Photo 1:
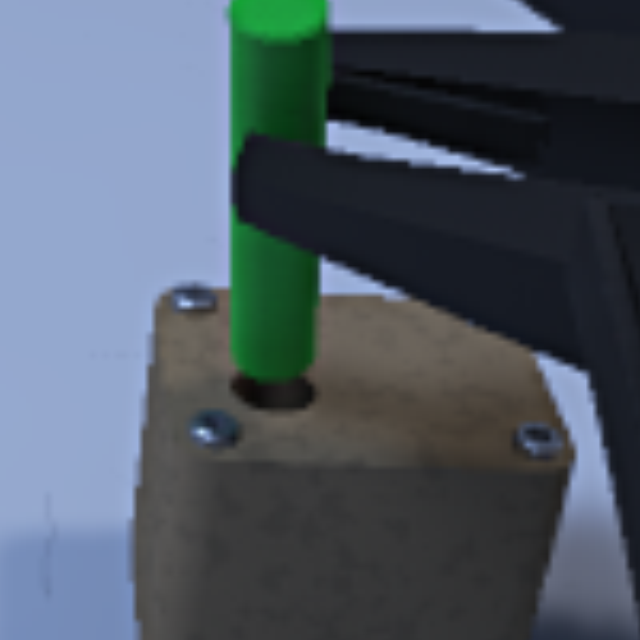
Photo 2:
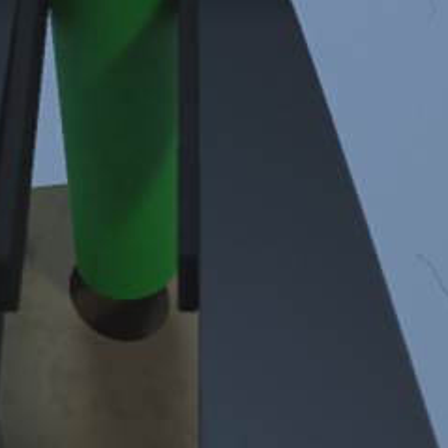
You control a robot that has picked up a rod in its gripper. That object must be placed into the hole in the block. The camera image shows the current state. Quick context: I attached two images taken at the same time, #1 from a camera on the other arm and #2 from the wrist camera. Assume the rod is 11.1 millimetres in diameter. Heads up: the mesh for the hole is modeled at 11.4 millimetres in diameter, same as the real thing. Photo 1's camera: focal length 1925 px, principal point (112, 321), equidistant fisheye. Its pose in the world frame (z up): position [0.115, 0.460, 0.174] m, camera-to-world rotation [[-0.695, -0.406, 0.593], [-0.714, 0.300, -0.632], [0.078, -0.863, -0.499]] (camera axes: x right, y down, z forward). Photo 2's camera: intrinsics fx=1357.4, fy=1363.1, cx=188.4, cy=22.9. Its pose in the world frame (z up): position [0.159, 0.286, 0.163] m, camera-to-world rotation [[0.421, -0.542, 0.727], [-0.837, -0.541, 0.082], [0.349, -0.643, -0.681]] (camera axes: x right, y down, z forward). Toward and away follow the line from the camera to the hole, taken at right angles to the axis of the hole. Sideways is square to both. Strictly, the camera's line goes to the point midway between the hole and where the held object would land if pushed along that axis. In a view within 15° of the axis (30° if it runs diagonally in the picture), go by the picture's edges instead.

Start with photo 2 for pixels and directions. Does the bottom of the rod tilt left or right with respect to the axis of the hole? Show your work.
Bottom at (128, 257)
30 mm back along its center line: (117, 63)
If it were straight, that would be at (235, 80)
The difference has a component of 108.0 px left
At about 11.2 px/mm, that's 108.0 / 11.2 = 9.6 mm
Its top leans asin(9.6 / 30) = 19° that way, so its bottom points right
Answer: Right
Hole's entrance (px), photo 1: (273, 389)
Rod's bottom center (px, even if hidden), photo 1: (273, 352)
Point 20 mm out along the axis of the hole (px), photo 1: (292, 255)
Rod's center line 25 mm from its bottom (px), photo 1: (276, 218)
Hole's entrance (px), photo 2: (119, 293)
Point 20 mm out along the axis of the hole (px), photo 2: (184, 189)
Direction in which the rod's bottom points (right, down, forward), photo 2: [0.00, 0.69, 0.72]
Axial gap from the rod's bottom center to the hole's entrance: 6.2 mm
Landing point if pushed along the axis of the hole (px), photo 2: (110, 287)
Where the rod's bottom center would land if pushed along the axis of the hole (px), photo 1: (267, 392)
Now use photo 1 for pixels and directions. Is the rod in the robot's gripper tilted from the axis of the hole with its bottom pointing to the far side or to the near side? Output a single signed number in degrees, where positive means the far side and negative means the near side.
+20
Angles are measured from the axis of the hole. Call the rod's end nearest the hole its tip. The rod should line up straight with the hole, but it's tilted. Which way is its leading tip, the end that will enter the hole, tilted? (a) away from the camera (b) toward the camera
a
